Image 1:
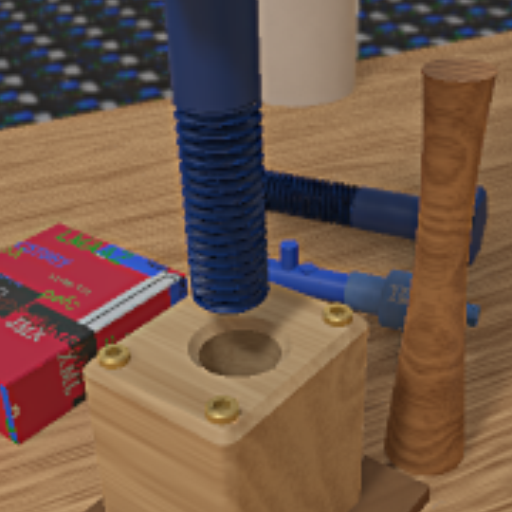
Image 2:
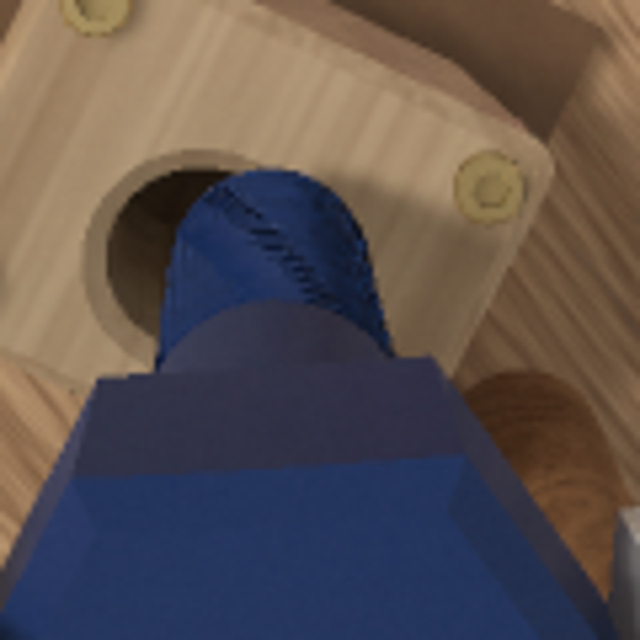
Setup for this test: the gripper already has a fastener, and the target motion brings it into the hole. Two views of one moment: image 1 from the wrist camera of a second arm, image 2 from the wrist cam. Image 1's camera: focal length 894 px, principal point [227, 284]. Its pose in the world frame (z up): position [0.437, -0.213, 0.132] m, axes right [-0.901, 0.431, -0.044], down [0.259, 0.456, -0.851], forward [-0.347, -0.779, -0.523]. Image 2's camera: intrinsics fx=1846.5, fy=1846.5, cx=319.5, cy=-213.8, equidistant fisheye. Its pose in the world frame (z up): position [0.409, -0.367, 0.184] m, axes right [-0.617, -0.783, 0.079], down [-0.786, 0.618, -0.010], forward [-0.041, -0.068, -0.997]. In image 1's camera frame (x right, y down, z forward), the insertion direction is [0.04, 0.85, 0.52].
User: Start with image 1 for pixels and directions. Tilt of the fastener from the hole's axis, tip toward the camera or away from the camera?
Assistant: Away
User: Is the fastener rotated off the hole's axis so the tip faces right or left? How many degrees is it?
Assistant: 1° right
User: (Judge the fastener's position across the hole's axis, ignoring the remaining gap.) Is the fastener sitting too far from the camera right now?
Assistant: Yes
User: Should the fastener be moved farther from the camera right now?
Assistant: No
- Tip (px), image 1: [230, 293]
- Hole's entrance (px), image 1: [239, 345]
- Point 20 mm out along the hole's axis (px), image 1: [235, 258]
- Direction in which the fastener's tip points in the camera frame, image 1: [0.06, 0.83, 0.56]
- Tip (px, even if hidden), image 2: [270, 258]
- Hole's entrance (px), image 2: [201, 265]
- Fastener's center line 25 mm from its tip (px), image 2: [273, 345]
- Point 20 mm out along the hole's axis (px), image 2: [205, 330]
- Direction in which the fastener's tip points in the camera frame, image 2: [-0.04, 0.01, 1.00]
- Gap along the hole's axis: 0.86 cm
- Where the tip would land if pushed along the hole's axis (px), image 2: [265, 234]
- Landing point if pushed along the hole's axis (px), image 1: [232, 328]
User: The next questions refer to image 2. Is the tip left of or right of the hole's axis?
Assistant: Right
